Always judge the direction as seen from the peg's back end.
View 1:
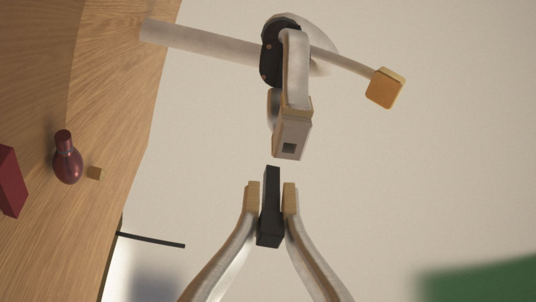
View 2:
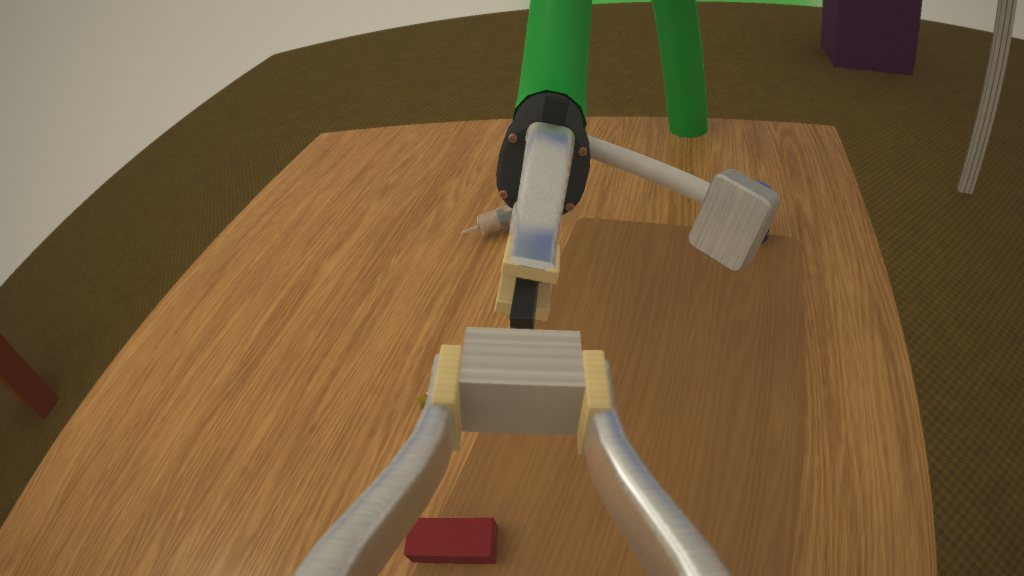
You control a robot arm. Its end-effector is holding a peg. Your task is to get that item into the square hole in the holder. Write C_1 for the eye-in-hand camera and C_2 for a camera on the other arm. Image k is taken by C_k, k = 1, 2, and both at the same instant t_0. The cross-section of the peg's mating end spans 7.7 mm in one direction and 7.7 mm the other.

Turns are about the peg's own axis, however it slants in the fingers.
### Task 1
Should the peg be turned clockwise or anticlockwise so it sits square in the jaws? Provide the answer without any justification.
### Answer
Anticlockwise
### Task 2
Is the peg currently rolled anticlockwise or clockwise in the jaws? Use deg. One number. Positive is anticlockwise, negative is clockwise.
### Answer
-12
